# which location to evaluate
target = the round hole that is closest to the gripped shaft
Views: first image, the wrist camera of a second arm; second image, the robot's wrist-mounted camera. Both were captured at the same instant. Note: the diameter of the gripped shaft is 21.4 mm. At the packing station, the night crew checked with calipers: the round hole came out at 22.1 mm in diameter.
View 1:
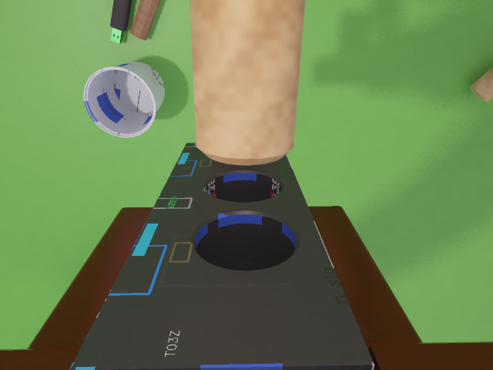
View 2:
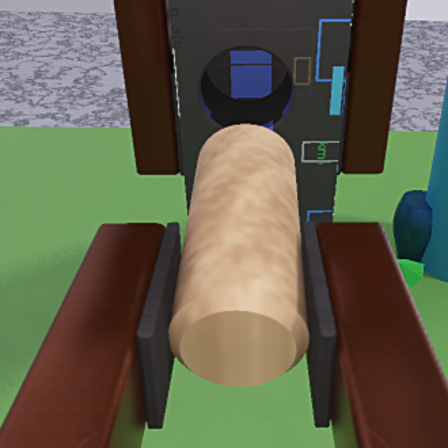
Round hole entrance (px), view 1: [245, 236]
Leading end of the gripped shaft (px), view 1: [244, 151]
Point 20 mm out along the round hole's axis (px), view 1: [245, 148]
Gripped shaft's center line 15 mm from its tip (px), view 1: [246, 81]
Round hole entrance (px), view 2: [246, 93]
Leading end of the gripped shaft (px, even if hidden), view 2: [246, 162]
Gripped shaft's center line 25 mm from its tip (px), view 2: [243, 233]
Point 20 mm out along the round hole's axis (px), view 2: [245, 134]
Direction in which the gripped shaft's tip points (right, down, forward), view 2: [0.01, -0.58, 0.82]
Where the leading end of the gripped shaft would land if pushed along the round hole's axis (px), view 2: [246, 126]
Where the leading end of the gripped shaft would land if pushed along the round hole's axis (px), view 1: [244, 216]
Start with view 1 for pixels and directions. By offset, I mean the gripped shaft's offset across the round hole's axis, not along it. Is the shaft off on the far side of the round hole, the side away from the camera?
Yes
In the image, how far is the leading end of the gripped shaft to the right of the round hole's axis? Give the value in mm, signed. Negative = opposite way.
-0.2
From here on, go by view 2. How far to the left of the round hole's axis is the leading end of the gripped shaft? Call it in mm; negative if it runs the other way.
-0.3
